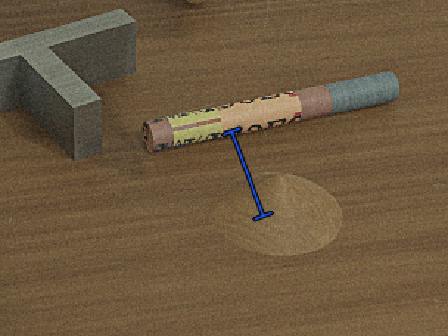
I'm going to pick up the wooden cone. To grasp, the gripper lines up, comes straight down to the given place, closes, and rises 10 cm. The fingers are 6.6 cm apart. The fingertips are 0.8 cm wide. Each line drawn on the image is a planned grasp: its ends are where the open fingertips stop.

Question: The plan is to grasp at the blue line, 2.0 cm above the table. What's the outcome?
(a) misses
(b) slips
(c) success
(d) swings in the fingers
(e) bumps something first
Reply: a
